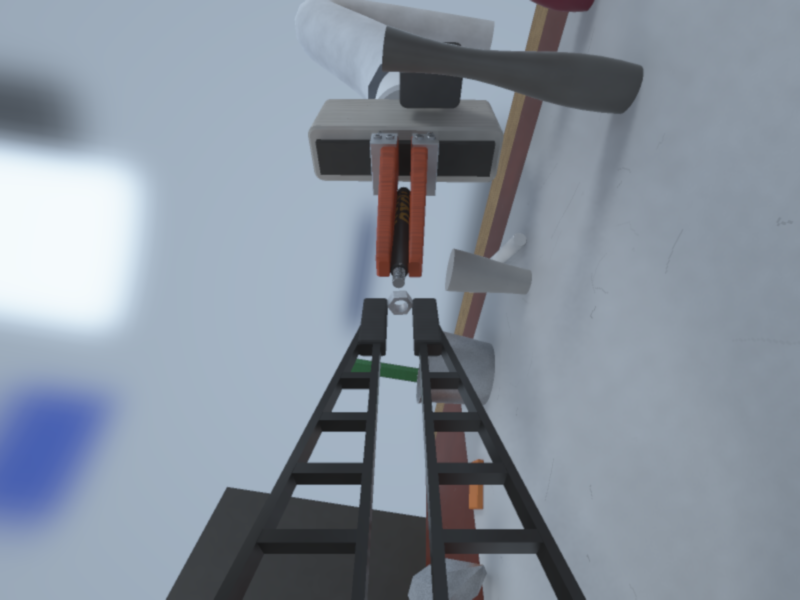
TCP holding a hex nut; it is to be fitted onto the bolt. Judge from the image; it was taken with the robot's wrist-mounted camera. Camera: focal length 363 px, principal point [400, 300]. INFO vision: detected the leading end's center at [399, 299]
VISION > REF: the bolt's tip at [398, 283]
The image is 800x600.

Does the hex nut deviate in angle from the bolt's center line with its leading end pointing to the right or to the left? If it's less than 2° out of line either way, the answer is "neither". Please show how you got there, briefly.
Leading end at [399, 299]
10 mm back along its center line: [401, 313]
If it were straight, that would be at [398, 313]
The difference has a component of 2.8 px to the right
At about 2.39 px/mm, that's 2.8 / 2.39 = 1.2 mm
Its rear end leans asin(1.2 / 10) = 7° that way, so its leading end points to the left
So: left
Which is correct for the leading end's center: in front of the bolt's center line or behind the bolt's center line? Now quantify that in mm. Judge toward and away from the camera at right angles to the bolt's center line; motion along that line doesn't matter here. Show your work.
Leading end at [399, 299], bolt at [398, 283]
Gap along the axis ≈ 8.7 mm
Pushed straight on, it lands at [400, 287]
Its miss has a component of 3.5 px away from the viewer
Scale that way ≈ 1.76 px/mm
Offset = 3.5 / 1.76 = 2.0 mm
So: 2.0 mm behind
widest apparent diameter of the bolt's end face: 13 px
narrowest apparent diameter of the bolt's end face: 10 px
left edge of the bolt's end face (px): [392, 283]
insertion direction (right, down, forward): [0.03, -0.63, 0.78]
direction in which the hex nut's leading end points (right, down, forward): [-0.09, -0.63, 0.78]
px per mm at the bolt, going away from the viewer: 1.8
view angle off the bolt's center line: 36°
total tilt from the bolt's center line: 7°
